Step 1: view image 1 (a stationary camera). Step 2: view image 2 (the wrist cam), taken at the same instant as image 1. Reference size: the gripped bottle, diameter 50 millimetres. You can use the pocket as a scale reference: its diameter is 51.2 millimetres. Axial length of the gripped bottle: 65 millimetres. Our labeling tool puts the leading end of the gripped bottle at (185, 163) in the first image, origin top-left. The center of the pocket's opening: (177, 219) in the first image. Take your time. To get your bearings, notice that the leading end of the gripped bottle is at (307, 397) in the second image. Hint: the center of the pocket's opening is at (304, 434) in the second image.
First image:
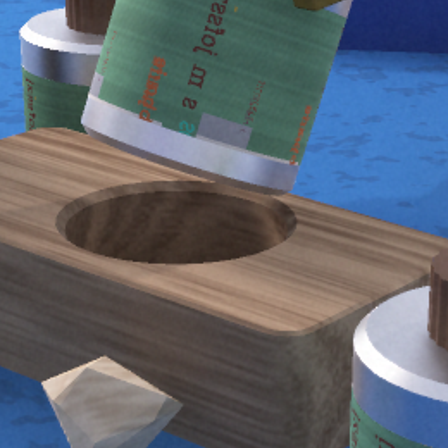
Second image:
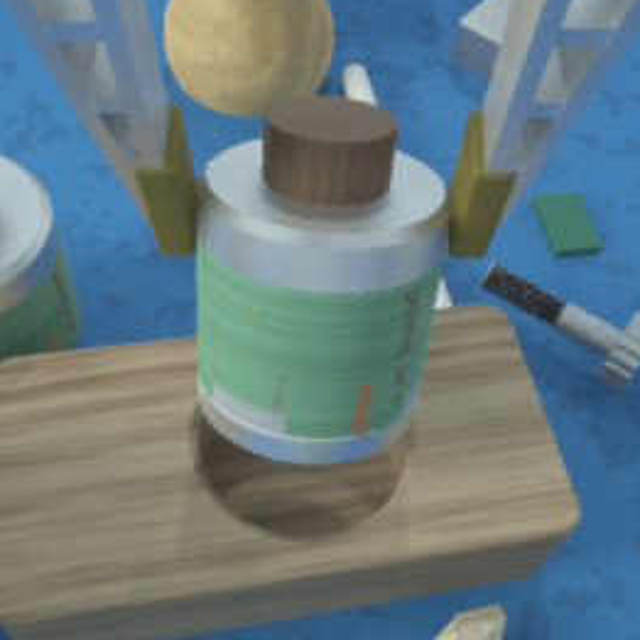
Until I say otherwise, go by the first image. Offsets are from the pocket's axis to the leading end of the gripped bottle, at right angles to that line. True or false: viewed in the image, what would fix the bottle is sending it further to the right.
False
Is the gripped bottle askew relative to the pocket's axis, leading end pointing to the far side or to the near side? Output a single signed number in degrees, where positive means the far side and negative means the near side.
-13.3
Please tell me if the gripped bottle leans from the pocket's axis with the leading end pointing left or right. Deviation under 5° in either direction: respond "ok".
left
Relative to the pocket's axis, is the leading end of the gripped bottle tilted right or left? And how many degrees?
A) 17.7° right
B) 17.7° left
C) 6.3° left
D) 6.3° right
B
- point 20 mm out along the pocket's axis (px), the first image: (176, 136)
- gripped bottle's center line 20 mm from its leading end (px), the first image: (211, 79)
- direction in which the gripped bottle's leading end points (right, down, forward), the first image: [-0.32, 0.93, 0.16]
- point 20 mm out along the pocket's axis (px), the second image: (310, 391)
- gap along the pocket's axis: 13.0 mm
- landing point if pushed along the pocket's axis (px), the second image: (303, 424)
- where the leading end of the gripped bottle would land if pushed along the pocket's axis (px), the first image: (186, 217)
